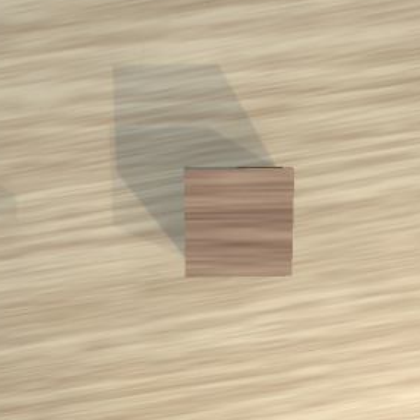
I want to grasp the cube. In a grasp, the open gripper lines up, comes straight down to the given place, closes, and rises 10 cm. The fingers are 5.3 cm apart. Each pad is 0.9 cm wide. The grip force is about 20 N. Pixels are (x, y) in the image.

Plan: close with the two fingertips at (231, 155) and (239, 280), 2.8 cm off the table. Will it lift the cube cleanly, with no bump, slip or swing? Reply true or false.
true
